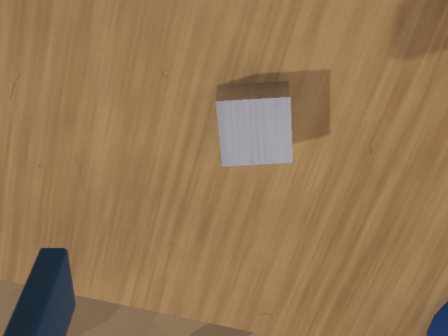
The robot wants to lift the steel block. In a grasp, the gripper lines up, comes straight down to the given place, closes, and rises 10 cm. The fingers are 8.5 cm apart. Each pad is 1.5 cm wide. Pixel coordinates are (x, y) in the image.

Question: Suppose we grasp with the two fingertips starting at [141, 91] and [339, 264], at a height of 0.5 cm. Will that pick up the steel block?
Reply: No.
